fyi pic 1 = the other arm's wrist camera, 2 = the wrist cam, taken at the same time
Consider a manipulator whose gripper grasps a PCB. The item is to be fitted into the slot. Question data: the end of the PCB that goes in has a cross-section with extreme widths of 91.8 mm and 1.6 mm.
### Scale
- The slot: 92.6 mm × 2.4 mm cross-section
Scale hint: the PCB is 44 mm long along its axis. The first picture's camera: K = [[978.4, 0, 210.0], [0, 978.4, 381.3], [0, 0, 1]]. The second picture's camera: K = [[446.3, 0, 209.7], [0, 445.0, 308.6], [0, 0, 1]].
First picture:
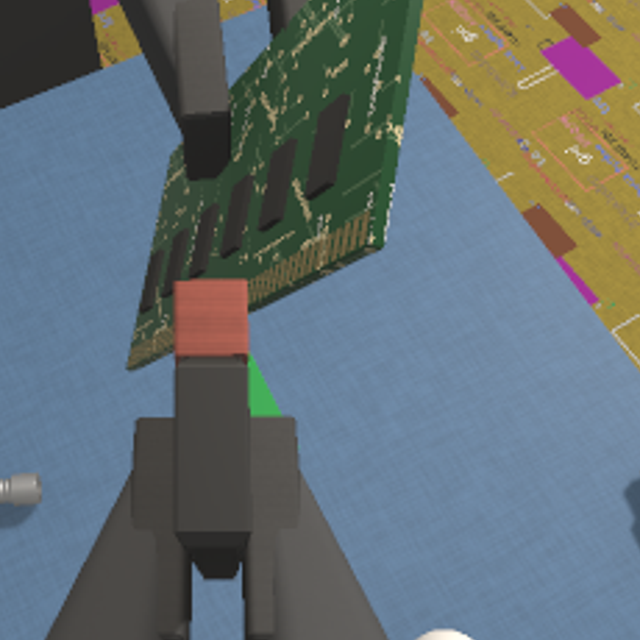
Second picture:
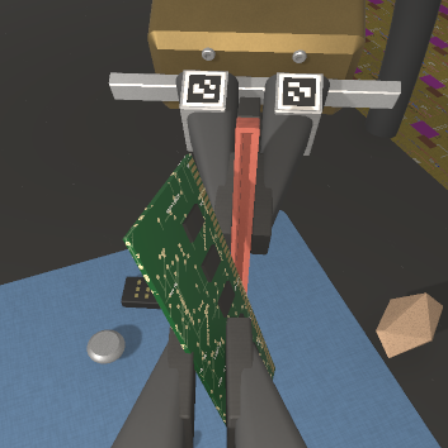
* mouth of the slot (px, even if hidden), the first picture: (215, 394)
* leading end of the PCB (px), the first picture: (215, 328)
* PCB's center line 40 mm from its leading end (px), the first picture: (264, 73)
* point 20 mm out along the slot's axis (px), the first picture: (214, 259)
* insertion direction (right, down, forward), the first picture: [0.01, 0.97, -0.23]
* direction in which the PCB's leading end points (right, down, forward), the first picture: [-0.18, 0.96, -0.19]
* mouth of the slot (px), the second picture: (240, 261)
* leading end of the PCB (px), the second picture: (238, 279)
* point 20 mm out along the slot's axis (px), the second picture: (237, 299)
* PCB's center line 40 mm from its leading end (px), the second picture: (204, 366)
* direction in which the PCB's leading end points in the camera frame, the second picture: [0.28, -0.66, 0.69]
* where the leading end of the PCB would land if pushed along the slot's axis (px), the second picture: (239, 261)
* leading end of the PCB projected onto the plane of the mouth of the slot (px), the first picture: (215, 394)
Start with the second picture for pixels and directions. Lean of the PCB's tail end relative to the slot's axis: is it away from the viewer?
no
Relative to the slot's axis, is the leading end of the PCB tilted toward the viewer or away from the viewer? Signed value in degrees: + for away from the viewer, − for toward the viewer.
2
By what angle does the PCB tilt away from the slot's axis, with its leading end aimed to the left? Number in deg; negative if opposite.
-11
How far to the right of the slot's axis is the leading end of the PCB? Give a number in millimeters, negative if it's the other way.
0
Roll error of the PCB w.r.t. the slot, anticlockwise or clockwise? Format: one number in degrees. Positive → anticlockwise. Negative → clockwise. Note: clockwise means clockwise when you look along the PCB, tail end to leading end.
21
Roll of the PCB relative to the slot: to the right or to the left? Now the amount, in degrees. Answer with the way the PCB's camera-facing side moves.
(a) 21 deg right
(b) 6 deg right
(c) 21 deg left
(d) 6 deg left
c
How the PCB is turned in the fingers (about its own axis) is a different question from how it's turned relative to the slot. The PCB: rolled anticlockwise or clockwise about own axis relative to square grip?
anticlockwise
